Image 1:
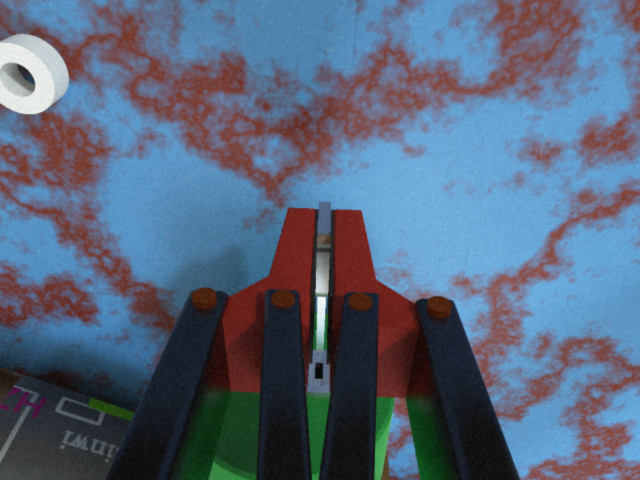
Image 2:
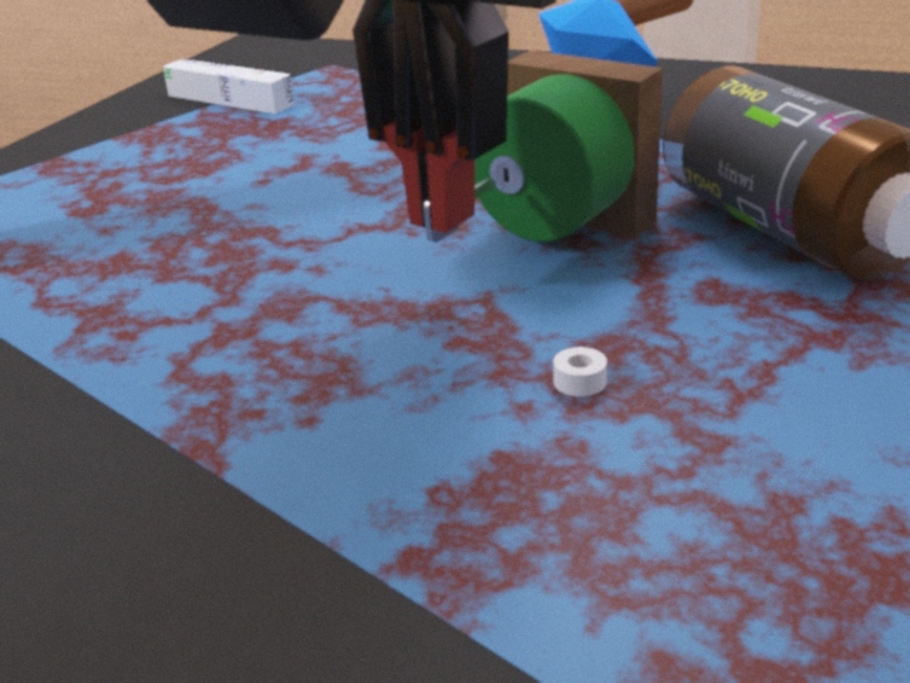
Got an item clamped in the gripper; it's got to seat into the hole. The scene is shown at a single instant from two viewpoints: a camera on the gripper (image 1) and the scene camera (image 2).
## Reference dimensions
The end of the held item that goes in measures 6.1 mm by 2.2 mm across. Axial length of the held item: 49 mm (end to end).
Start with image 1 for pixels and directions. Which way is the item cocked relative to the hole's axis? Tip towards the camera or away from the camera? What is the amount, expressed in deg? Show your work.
If it were straight, the item would be seen about 42° from end-on
It's seen about 42° from end-on
Its rear end leans 42 - 42 = 0°
So: 0°
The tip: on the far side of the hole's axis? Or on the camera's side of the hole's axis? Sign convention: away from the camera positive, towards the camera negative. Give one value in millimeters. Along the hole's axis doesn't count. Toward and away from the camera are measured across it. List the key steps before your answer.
Image 1: tip at x=319, y=349, hole at x=319, y=370
Image 2: tip at x=493, y=182, hole at x=506, y=175
Let g be the gap along the axis, d the offset away from image 1's camera, and s the offset to the right in image 1
s ≈ 0.0 mm
In image 1 it looks 6.3 mm out along the axis: 0.64 g + 0.77 d = 6.3
In image 2 it looks -0.2 mm across the axis (down is positive): 0.81 d - 0.58 s = -0.2
Solving: g = 10.1 mm, d = -0.2 mm
So: -0.2
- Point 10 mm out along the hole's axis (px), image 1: x=319, y=349
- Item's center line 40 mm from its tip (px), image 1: x=323, y=243
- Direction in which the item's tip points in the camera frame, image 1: [-0.03, 0.81, 0.58]
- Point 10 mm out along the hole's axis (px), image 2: x=493, y=182
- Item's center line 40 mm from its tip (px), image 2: x=440, y=215
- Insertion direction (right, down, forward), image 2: [0.58, -0.44, 0.68]
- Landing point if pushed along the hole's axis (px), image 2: x=506, y=174
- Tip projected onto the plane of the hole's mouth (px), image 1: x=319, y=371
